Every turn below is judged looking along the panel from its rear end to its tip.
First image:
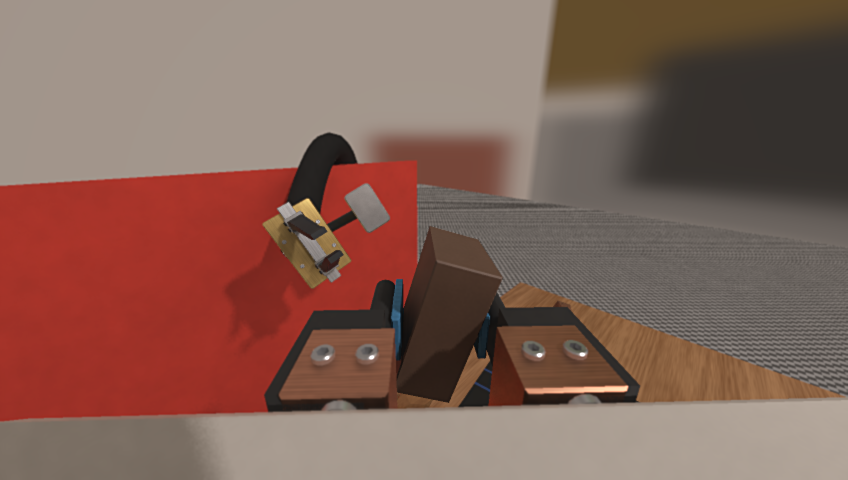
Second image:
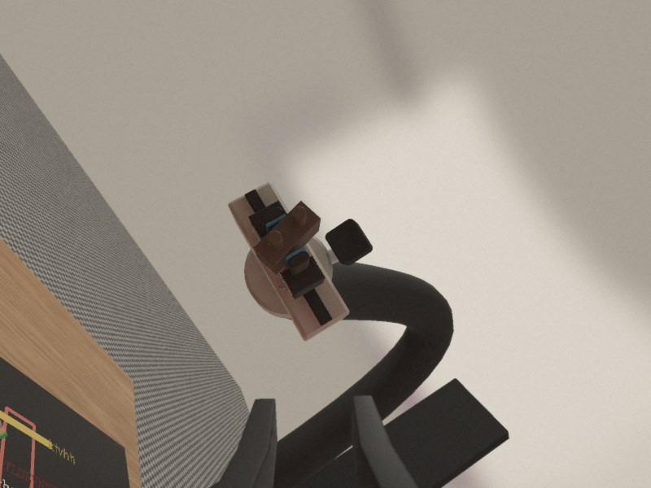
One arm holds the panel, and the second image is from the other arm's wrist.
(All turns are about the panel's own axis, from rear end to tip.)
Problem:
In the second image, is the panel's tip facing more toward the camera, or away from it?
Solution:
Toward
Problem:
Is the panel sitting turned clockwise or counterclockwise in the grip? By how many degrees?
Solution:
16 deg clockwise
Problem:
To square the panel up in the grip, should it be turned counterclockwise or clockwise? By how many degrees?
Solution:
16 deg counterclockwise
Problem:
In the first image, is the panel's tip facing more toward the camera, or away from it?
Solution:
Away
